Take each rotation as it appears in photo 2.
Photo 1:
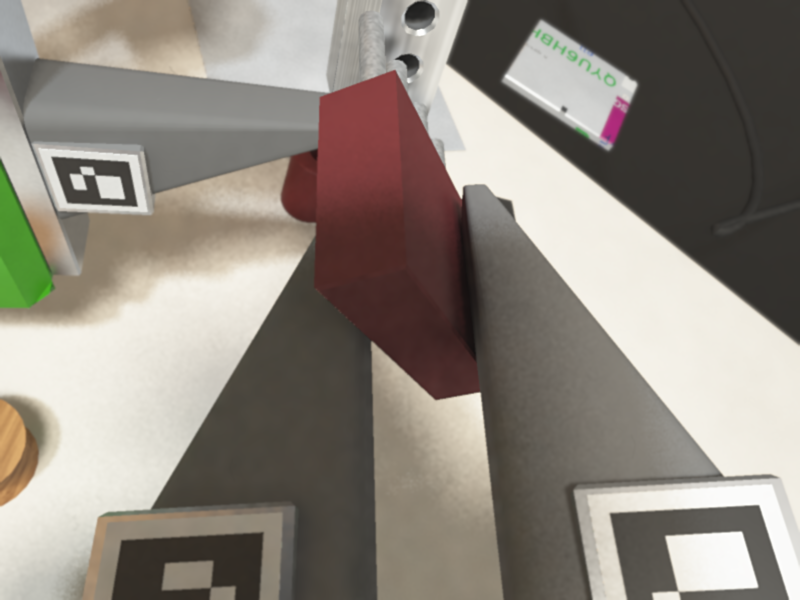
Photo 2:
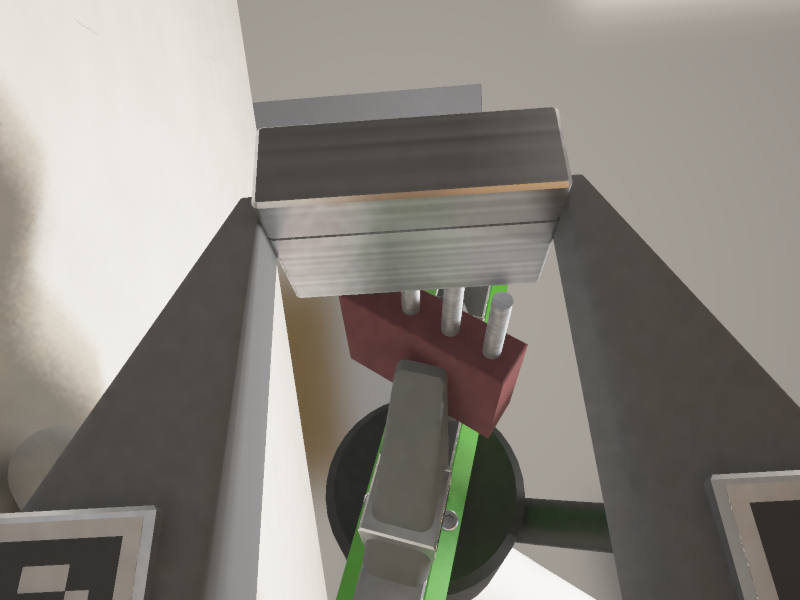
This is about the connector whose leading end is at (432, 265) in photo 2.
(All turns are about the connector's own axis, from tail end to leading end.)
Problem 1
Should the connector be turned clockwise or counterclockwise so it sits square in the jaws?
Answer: Counterclockwise
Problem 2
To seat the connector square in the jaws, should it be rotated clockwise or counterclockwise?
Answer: Counterclockwise
